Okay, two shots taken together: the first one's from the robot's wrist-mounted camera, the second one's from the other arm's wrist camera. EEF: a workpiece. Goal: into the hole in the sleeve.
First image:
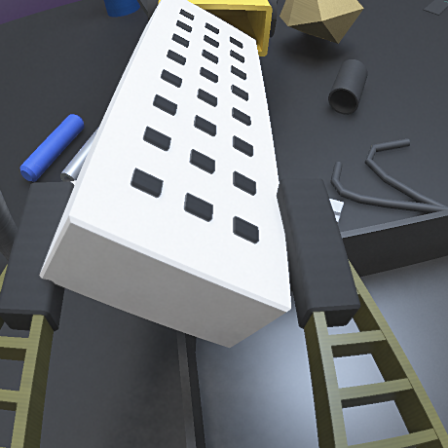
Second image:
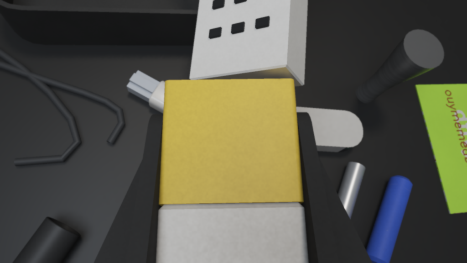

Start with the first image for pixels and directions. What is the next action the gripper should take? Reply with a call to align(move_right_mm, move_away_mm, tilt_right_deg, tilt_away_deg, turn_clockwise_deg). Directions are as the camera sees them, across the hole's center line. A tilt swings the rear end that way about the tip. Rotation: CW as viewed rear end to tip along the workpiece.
align(5.5, 2.0, 5, 5, -29)
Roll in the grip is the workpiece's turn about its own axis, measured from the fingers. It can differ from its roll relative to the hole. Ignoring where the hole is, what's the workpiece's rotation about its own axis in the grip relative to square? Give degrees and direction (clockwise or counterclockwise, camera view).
29.6° clockwise
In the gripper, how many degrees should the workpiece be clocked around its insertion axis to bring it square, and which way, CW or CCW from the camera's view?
29.6° CCW
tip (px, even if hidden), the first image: (200, 32)
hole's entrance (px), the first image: (215, 30)
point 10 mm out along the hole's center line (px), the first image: (217, 41)
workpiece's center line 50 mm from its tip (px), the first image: (192, 94)
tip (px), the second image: (245, 82)
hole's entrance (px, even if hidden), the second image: (229, 93)
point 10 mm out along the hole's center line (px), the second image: (229, 68)
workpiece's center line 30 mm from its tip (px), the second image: (252, 8)
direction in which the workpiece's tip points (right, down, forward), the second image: [-0.09, 0.97, -0.24]
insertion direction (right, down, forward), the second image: [0.02, 0.95, -0.31]
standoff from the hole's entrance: 3.7 mm
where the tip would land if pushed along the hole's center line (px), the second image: (245, 92)
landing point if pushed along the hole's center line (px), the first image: (199, 28)
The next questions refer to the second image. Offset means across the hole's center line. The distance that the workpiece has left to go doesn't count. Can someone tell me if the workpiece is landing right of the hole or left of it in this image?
It's landing right of it.
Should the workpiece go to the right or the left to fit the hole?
It should go to the left.
